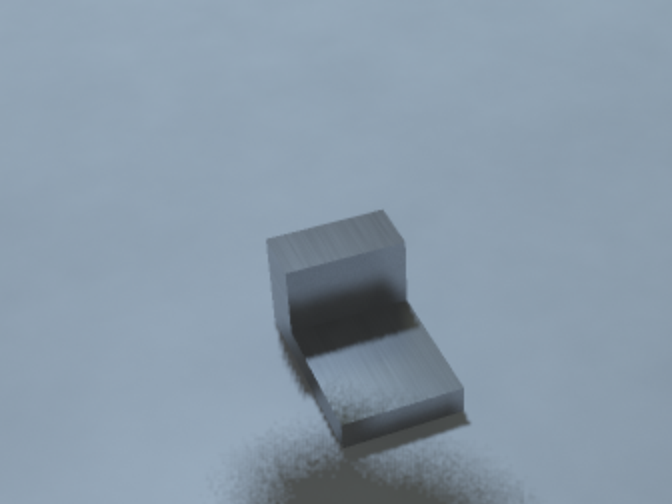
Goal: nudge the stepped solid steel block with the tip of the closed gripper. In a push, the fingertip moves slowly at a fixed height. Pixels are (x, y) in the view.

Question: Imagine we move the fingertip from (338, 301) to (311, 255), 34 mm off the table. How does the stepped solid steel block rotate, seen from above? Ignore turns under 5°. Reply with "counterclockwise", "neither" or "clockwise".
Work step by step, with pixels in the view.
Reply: In the view, it goes mostly up.
The center of mass is at (353, 317). Projected to the push's height, it's at (351, 276).
The push's line passes left of the center of mass.
Pushing up, left of the center of mass, turns it clockwise.
Answer: clockwise
